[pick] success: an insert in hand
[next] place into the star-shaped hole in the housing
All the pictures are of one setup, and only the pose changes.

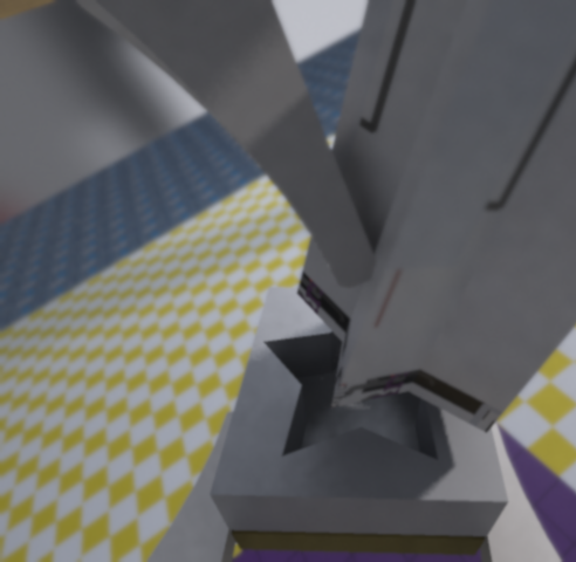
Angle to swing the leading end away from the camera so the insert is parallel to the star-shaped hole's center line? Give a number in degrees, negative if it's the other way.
5

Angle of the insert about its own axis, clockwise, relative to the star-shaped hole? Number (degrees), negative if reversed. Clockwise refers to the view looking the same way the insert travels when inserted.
-1

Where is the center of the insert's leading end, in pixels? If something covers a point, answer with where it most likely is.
(399, 343)

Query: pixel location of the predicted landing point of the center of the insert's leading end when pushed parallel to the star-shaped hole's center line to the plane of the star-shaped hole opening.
(397, 365)

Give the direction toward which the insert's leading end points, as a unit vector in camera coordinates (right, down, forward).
[-0.28, 0.75, 0.59]

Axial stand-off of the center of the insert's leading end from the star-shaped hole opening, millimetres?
5.6 mm

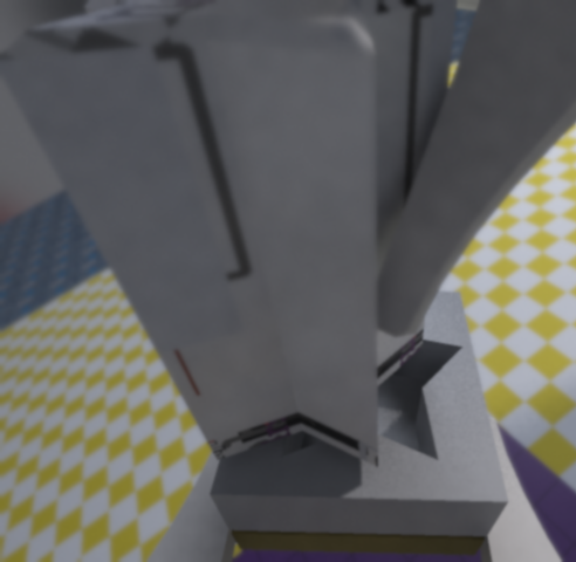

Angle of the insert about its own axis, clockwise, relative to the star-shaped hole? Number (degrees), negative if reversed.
2

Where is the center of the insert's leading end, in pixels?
(314, 376)

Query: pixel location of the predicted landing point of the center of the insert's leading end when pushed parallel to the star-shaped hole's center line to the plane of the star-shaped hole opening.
(314, 379)

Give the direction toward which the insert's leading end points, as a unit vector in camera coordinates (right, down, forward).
[0.03, 0.75, 0.66]

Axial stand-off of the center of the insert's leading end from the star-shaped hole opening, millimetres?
0.8 mm

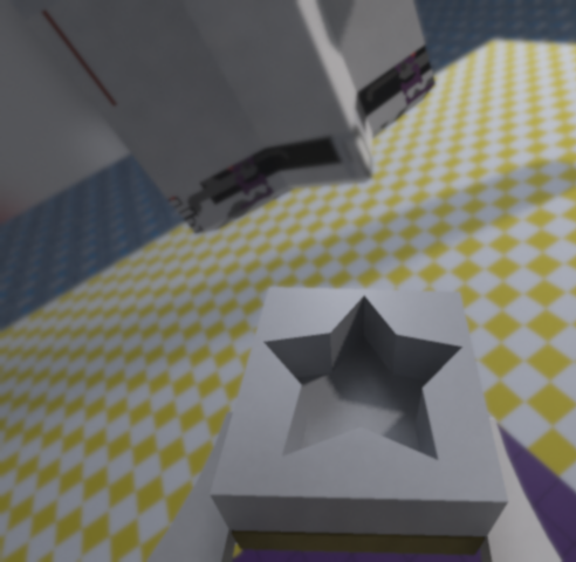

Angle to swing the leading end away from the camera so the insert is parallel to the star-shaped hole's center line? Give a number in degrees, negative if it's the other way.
3

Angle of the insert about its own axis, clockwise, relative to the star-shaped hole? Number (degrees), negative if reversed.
5

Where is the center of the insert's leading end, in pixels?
(310, 155)

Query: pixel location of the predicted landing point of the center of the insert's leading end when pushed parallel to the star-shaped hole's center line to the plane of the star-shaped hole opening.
(322, 324)

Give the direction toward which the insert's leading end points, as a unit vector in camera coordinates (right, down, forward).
[0.38, 0.71, 0.60]

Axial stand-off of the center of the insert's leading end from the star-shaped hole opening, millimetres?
33.3 mm

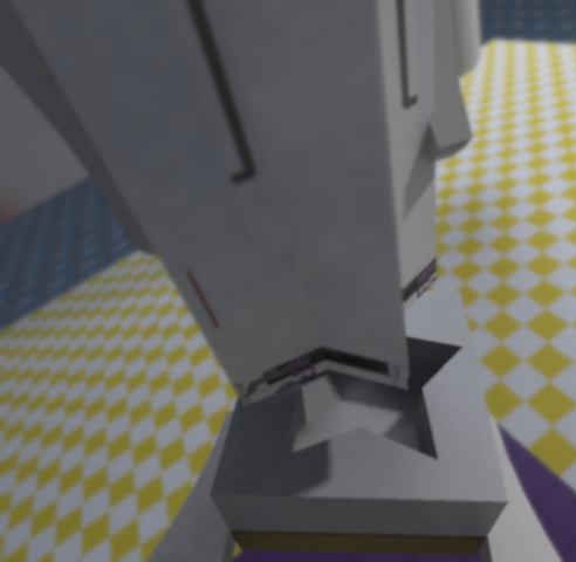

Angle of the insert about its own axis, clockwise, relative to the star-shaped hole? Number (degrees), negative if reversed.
-3

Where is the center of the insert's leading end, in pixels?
(331, 321)

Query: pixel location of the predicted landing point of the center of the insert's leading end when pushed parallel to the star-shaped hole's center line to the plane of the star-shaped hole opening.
(333, 357)

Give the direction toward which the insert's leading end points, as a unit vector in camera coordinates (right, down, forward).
[0.12, 0.74, 0.66]

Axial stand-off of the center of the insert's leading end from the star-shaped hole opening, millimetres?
9.0 mm

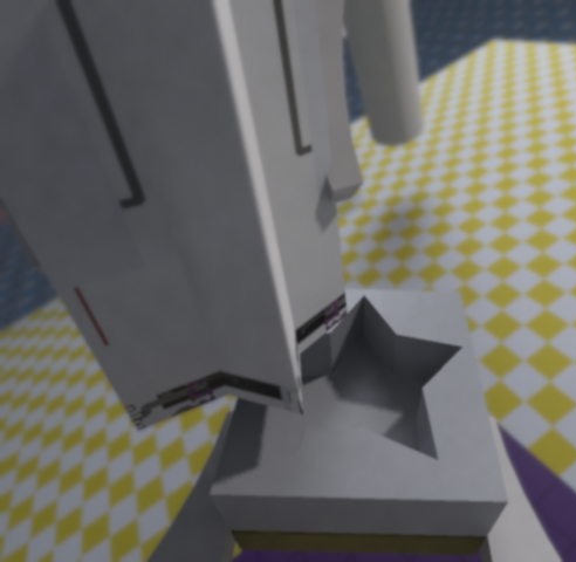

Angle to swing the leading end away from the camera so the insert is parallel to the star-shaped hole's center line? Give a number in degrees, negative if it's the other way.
8

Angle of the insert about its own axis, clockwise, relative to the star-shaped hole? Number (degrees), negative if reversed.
-5

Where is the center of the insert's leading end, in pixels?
(242, 351)

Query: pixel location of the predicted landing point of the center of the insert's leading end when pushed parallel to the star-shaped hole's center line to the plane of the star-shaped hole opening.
(245, 363)

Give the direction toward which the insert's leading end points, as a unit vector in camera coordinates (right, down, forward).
[0.06, 0.82, 0.57]

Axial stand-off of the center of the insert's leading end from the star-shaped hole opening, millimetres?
3.3 mm
